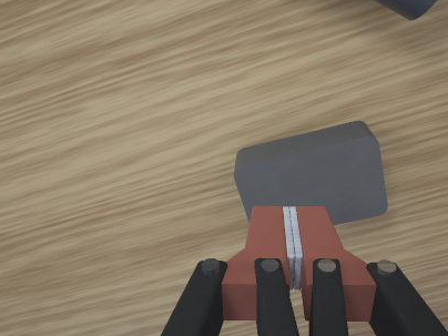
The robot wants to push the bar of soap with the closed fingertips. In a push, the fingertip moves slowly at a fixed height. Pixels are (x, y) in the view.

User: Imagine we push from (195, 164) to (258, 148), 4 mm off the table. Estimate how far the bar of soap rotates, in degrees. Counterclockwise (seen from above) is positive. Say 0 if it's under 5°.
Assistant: -17
